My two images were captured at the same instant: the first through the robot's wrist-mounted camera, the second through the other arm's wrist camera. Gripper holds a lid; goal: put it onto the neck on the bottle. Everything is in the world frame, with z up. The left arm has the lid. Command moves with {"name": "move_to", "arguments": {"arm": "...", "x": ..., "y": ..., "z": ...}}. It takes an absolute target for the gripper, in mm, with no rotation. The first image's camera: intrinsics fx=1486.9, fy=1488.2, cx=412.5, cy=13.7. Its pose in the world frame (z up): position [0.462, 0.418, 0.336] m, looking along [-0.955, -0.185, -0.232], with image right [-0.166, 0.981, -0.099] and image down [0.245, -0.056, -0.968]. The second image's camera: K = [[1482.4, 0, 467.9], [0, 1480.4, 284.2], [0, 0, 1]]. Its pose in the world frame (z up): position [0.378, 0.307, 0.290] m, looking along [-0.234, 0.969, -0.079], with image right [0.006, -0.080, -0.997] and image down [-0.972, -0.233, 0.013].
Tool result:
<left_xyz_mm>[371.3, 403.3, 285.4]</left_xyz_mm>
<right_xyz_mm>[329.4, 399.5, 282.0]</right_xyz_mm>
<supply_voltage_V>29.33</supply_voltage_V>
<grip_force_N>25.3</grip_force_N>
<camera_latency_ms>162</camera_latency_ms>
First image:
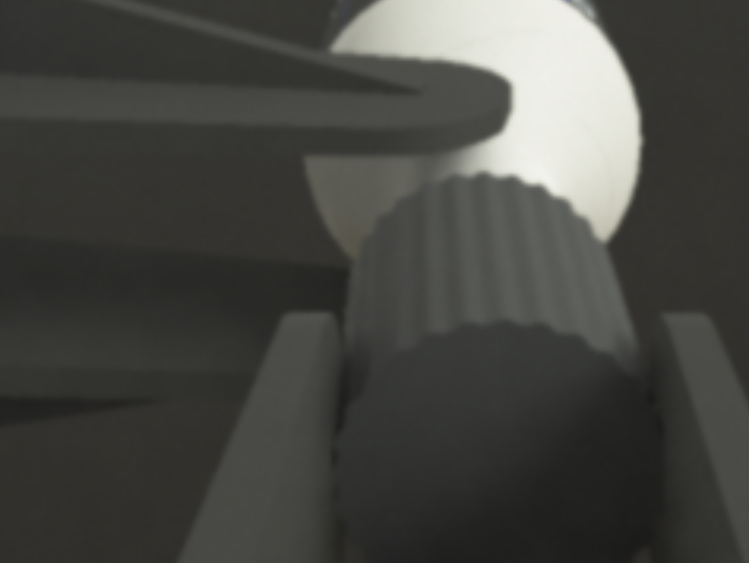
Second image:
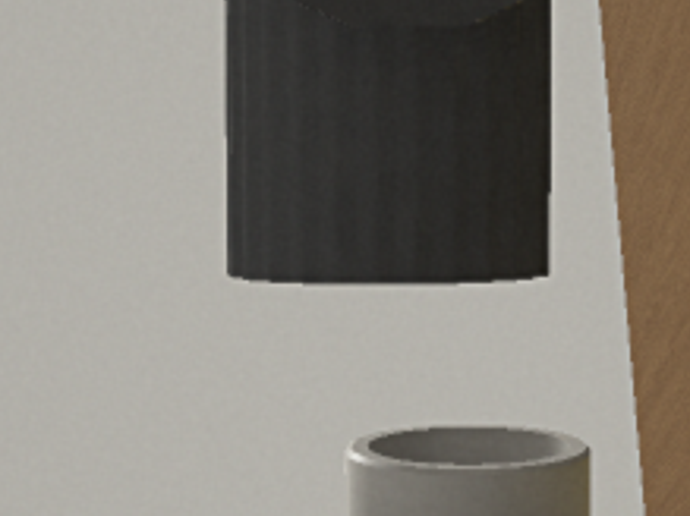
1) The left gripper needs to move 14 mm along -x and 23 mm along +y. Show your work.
Now at [371.3, 403.3, 285.4]
Move by [-14.0, 23.0, 0.0]
x: 371.3 - 14.0 = 357.3
y: 403.3 + 23.0 = 426.3
z: 285.4 + 0.0 = 285.4
=> {"name": "move_to", "arguments": {"arm": "left", "x": 357.3, "y": 426.3, "z": 285.4}}

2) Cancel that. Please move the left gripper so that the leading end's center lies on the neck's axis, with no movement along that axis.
{"name": "move_to", "arguments": {"arm": "left", "x": 371.3, "y": 403.4, "z": 280.3}}
